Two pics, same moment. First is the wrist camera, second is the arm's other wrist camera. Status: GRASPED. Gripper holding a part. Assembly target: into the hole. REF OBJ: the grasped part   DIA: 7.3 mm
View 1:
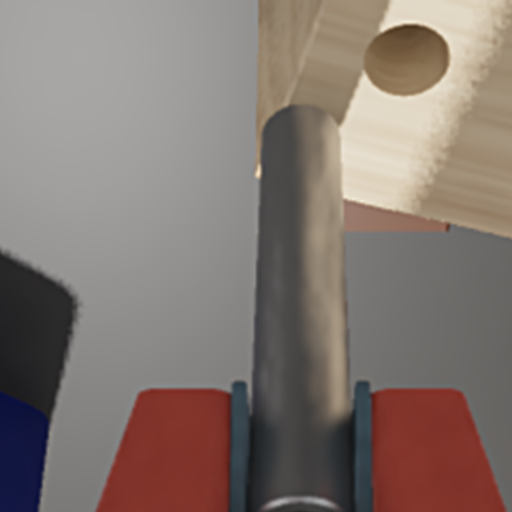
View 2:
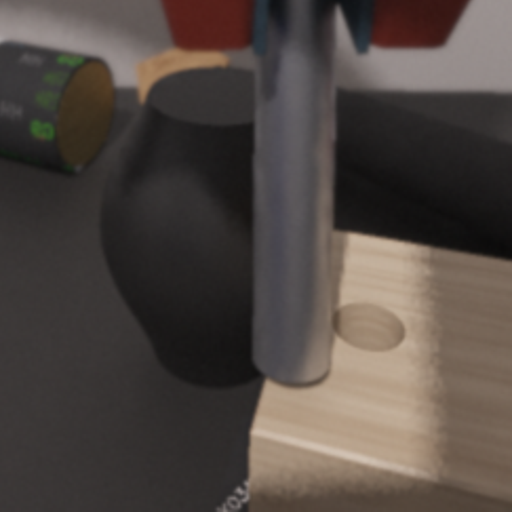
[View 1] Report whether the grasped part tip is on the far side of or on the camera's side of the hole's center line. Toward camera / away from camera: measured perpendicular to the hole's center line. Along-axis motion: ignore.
far side
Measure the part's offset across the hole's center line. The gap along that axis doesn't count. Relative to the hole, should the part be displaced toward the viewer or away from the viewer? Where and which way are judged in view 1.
Toward the viewer
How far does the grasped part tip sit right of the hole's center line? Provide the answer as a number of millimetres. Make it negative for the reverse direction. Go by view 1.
-9.7
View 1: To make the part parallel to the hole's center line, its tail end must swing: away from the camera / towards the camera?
away
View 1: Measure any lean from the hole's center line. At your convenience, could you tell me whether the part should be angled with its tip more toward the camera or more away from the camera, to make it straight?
Toward
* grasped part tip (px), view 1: (301, 140)
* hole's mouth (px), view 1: (407, 61)
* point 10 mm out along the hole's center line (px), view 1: (413, 141)
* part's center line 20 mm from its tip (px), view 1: (301, 283)
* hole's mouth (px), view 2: (368, 326)
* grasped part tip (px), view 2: (290, 359)
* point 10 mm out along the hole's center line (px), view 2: (375, 244)
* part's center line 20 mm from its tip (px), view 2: (293, 163)
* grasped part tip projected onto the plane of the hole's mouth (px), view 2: (290, 375)
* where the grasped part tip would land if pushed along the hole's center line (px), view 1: (300, 125)
